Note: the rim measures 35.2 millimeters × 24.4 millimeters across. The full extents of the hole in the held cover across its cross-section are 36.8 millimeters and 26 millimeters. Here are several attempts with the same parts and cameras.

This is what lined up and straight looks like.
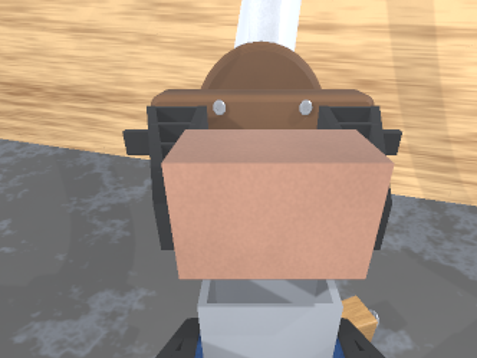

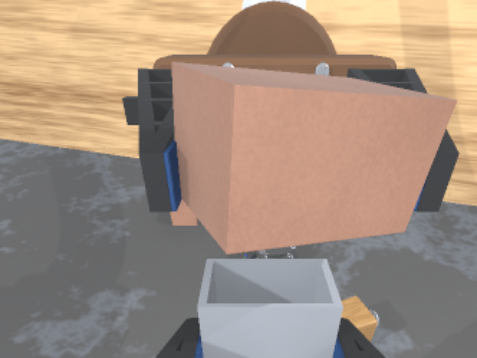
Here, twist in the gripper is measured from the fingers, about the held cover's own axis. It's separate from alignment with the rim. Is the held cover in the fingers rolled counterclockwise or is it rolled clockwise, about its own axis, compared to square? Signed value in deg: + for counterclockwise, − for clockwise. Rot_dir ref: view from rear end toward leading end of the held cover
25
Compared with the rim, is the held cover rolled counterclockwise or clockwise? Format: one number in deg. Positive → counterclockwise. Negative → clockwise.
25
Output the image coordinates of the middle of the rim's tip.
[268, 280]

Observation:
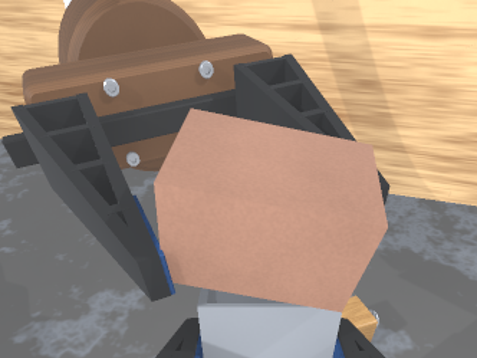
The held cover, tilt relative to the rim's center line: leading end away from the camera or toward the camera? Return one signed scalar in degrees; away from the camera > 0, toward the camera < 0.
14
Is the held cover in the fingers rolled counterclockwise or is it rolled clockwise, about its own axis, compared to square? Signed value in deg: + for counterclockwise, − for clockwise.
-31
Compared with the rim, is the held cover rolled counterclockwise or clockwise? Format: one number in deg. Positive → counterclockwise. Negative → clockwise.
-5
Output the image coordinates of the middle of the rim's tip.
[268, 280]

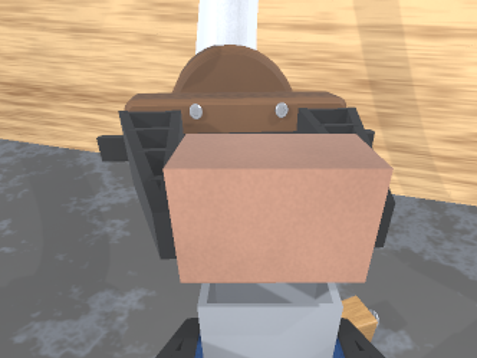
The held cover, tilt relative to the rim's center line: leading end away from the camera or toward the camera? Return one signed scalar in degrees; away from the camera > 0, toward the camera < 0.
0
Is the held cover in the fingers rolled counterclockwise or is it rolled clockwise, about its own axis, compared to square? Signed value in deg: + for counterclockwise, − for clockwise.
-7
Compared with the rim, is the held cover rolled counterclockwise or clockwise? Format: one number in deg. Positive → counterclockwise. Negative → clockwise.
0
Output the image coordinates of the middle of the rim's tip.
[268, 280]

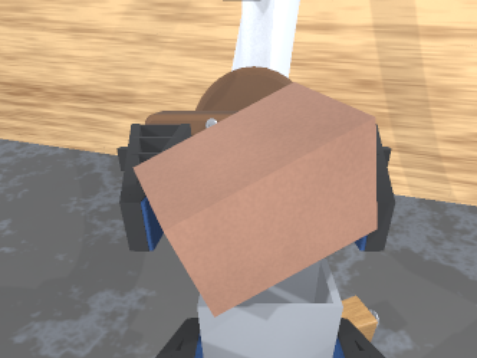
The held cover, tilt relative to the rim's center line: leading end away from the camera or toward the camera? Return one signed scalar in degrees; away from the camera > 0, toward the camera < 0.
14
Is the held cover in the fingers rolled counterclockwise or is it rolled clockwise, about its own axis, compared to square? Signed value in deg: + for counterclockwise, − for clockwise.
23
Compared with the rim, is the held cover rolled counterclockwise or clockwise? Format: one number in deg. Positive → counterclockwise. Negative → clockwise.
22
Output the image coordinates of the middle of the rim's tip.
[268, 280]

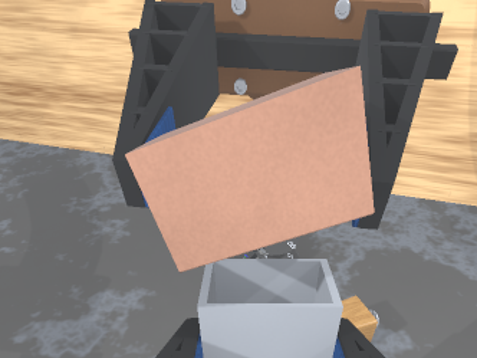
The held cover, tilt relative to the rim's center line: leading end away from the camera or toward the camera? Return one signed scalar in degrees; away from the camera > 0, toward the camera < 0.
-4
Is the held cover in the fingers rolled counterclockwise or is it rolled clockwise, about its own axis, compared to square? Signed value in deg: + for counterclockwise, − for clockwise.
9
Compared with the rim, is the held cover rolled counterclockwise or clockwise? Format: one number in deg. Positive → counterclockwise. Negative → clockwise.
1
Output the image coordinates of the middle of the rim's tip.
[268, 280]

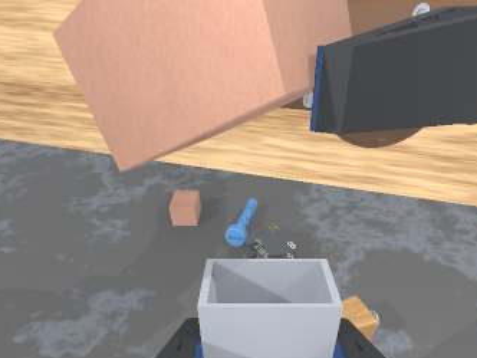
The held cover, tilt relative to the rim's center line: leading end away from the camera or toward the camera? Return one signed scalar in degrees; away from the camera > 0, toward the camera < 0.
-10
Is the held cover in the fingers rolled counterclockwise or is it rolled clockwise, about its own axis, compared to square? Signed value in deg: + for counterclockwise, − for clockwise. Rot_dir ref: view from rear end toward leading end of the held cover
0
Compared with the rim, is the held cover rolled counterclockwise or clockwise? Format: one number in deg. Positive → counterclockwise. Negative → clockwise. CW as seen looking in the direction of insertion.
-32
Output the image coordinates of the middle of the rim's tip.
[268, 280]
